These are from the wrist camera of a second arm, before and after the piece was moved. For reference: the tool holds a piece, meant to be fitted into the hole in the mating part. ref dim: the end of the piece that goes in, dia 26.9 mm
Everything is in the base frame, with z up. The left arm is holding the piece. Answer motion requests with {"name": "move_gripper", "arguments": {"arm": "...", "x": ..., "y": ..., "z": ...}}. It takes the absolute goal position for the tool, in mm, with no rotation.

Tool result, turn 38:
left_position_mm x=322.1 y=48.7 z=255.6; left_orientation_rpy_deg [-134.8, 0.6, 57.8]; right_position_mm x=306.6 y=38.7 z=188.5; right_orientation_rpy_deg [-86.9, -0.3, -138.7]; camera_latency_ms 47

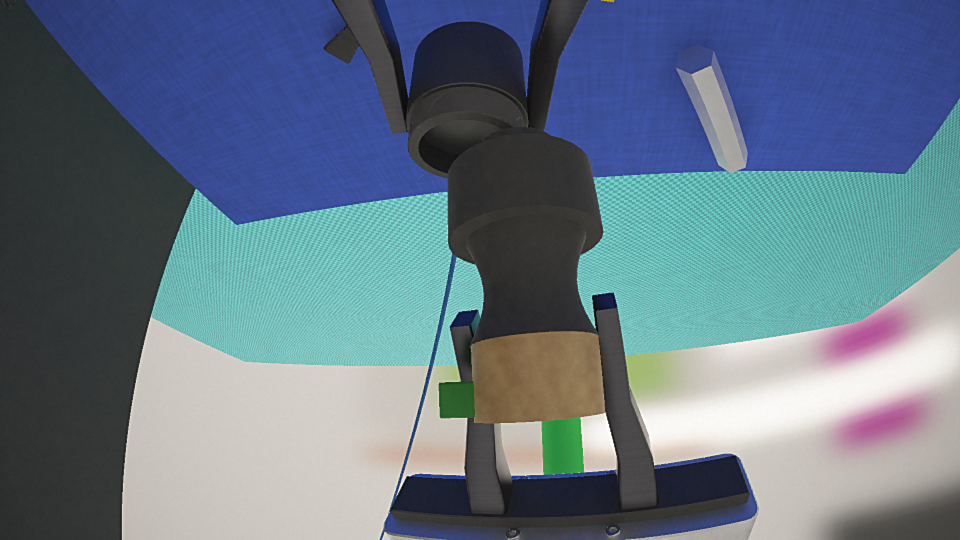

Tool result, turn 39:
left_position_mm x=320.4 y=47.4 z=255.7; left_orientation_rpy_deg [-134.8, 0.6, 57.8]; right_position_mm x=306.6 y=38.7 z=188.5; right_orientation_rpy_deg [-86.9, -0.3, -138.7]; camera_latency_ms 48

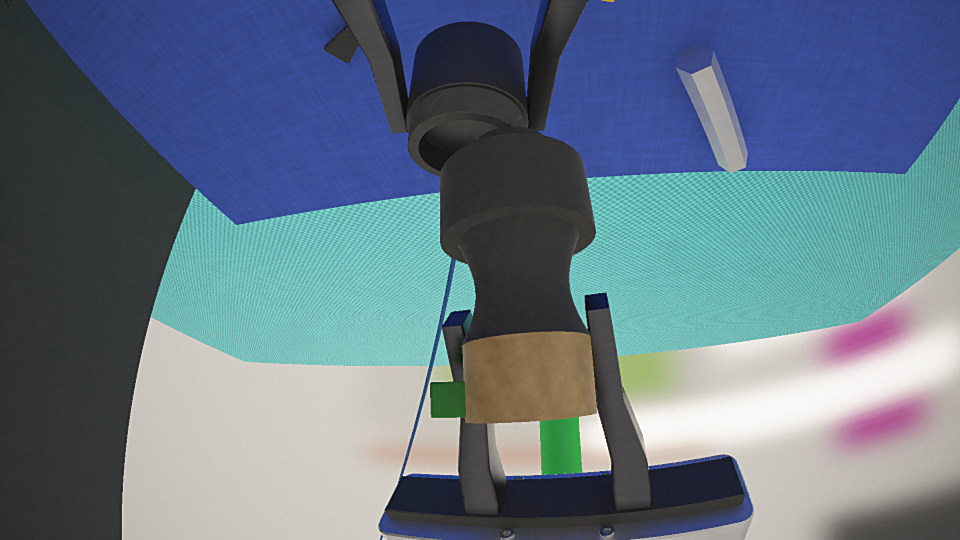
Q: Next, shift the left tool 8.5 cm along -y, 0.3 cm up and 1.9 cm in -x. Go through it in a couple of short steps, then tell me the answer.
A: Now at x=320.4 y=47.4 z=255.7
Move by x=-19.0 y=-85.0 z=3.0
x: 320.4 - 19.0 = 301.4
y: 47.4 - 85.0 = -37.6
z: 255.7 + 3.0 = 258.7
=> {"name": "move_gripper", "arguments": {"arm": "left", "x": 301.4, "y": -37.6, "z": 258.7}}
